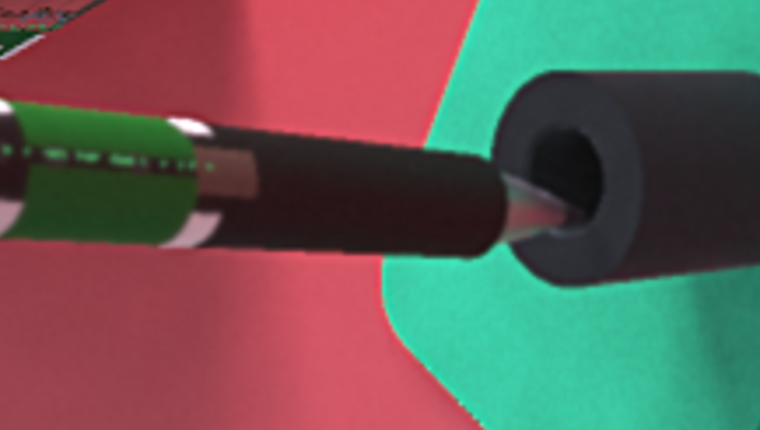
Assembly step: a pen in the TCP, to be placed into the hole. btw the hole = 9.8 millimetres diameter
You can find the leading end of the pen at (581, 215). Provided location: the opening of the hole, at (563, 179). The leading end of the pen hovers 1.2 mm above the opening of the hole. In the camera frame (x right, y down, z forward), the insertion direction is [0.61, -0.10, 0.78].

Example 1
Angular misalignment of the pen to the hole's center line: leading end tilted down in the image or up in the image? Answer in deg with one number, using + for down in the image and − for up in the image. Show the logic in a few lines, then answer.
Leading end at (581, 215)
50 mm back along its center line: (98, 177)
If it were straight, that would be at (59, 257)
The difference has a component of 76.8 px up in the image
At about 14.63 px/mm, that's 76.8 / 14.63 = 5.2 mm
Its rear end leans asin(5.2 / 50) = 6° that way, so its leading end points down in the image
Answer: 6

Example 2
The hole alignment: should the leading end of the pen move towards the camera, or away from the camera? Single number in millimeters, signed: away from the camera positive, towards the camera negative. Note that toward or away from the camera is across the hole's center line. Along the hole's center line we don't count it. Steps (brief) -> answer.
Leading end at (581, 215), hole at (563, 179)
Gap along the axis ≈ 1.2 mm
Pushed straight in, it lands at (590, 214)
Its miss has a component of 24.8 px towards the camera
Scale that way ≈ 7.69 px/mm
Offset = 24.8 / 7.69 = 3.2 mm
Answer: 3.2

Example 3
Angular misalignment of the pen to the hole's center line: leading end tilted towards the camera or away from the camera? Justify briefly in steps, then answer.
Leading end at (581, 215)
50 mm back along its center line: (98, 177)
If it were straight, that would be at (59, 257)
The difference has a component of 39.4 px towards the camera
At about 7.83 px/mm, that's 39.4 / 7.83 = 5.0 mm
Its rear end leans asin(5.0 / 50) = 6° that way, so its leading end points away from the camera
Answer: Away

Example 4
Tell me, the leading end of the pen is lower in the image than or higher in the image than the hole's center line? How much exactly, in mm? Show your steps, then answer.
Leading end at (581, 215), hole at (563, 179)
Gap along the axis ≈ 1.2 mm
Pushed straight in, it lands at (590, 214)
Its miss has a component of 36.7 px down in the image
Scale that way ≈ 10.99 px/mm
Offset = 36.7 / 10.99 = 3.3 mm
Answer: Lower, 3.3 mm

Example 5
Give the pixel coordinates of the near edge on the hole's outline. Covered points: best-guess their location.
(600, 176)

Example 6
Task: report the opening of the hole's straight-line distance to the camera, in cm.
17.5 cm

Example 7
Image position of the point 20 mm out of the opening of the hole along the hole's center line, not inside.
(387, 190)

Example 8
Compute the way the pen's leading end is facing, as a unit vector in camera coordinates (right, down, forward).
[0.54, 0.00, 0.84]

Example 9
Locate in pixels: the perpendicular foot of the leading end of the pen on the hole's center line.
(553, 180)
